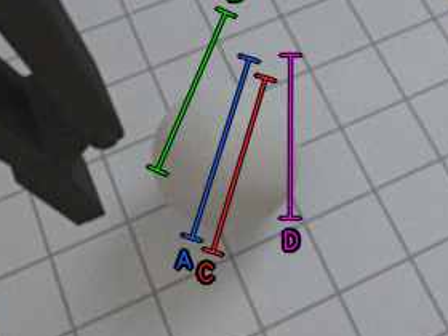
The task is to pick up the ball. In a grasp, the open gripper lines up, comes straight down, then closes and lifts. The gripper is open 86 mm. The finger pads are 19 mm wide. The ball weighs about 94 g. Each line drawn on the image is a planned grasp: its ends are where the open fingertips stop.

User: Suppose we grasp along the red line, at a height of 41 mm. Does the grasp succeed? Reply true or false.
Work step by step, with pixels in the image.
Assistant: Open fingertips: (212, 251) and (265, 78)
Way in: clear.
The fingers overlap it by 26 mm from their tips.
Width at the pads: 64 mm
Once gripped, the pads press on it about 10° from head-on.
Weight: about 94 g
Center of mass: (228, 157), 8 mm horizontally from the middle of where it's gripped
The pads can hold that.
Answer: true
